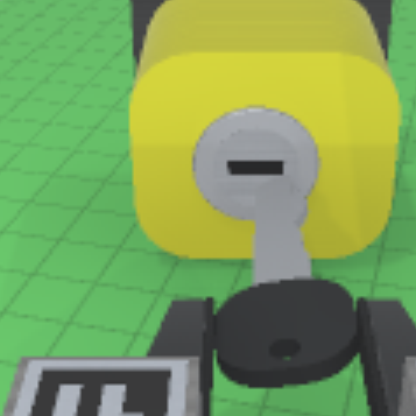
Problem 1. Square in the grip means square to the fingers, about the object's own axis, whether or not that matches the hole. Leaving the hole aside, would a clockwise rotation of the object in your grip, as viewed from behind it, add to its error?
No
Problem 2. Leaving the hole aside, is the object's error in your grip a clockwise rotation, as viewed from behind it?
No
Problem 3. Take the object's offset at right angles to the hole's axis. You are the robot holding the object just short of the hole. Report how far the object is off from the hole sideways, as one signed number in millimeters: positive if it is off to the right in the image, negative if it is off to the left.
+4.5 mm
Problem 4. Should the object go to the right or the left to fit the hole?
It should go to the left.
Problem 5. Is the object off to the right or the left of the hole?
It's off to the right.
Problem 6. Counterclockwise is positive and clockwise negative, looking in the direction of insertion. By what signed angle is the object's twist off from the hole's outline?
+10°
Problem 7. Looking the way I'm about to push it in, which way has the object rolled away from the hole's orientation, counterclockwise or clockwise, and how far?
Counterclockwise, 10°.
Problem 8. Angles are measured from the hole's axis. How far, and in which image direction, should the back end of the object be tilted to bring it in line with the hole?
2° to the right
